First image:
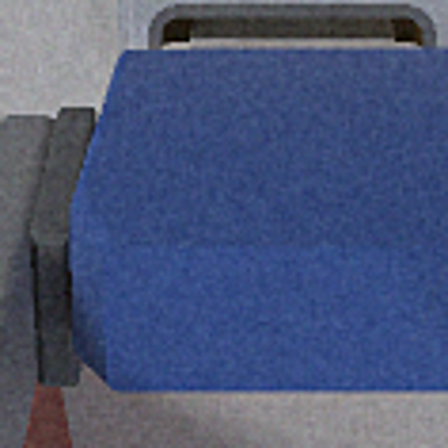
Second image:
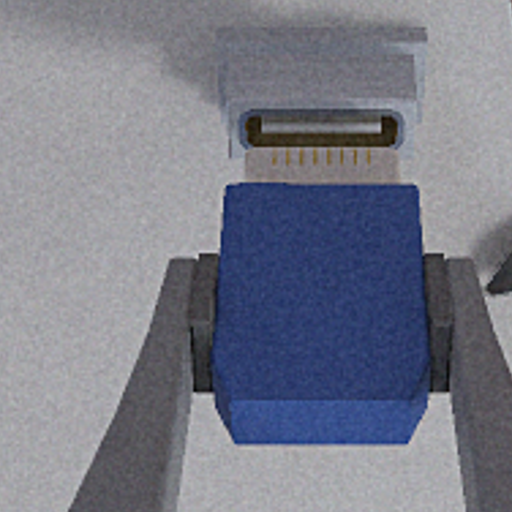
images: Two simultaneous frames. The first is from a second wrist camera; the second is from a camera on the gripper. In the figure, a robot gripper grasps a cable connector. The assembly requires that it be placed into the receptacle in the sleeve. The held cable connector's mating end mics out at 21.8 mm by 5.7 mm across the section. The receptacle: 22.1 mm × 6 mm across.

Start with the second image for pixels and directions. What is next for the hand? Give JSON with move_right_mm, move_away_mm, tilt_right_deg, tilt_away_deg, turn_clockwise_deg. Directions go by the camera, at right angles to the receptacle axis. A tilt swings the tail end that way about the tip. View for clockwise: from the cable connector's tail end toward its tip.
{"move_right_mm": 0.0, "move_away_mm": 0.1, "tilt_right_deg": 0, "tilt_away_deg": 0, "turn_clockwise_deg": 0}
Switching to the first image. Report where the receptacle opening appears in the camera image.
(292, 51)
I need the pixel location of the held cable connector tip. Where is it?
(291, 75)
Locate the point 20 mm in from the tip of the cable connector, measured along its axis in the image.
(292, 158)
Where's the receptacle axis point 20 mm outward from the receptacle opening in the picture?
(292, 126)
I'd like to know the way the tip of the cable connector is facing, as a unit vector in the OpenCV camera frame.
[0.00, -0.18, 0.98]
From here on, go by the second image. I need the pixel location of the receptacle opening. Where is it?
(321, 131)
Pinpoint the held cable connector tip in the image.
(321, 161)
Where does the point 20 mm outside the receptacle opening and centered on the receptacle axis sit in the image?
(321, 224)
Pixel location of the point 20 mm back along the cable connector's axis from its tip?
(321, 260)
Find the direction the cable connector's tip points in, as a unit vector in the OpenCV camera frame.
[0.00, -0.71, 0.71]
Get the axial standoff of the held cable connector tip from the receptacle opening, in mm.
7
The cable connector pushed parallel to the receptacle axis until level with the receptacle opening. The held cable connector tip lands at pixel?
(321, 130)
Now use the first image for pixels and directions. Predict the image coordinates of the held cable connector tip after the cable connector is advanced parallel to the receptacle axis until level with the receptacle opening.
(291, 52)
